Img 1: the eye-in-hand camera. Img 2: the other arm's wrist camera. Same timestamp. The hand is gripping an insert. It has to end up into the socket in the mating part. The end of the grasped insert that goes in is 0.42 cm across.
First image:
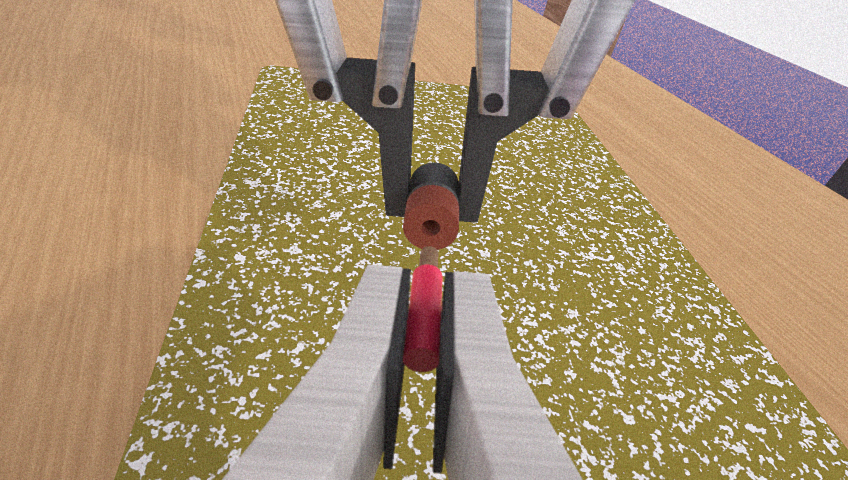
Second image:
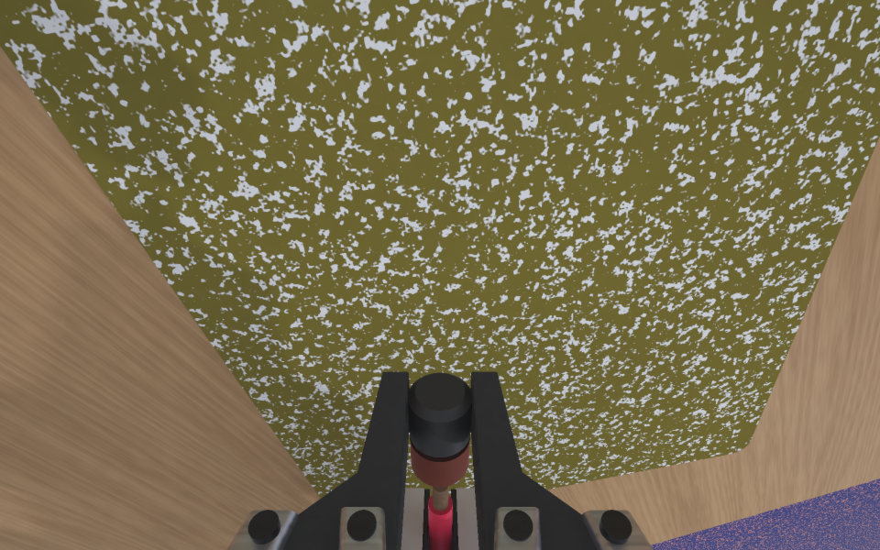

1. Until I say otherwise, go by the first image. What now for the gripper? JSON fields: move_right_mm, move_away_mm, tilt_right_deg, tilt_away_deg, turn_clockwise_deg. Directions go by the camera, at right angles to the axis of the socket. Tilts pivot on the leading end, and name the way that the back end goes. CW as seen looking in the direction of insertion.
{"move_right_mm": -0.1, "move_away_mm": -0.1, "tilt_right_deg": 0, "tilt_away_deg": 0, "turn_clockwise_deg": 0}
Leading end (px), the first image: x=429, y=253
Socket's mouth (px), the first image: x=430, y=228
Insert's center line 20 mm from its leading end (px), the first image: x=424, y=313
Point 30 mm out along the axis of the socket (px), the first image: x=424, y=312
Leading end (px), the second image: x=440, y=484
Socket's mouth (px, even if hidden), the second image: x=440, y=460
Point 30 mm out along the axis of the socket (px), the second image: x=440, y=526
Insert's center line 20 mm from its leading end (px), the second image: x=440, y=526
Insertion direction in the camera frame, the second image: [0.00, -0.84, -0.54]
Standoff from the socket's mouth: 10.3 mm
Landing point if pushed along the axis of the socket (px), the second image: x=440, y=459
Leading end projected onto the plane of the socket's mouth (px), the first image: x=431, y=228
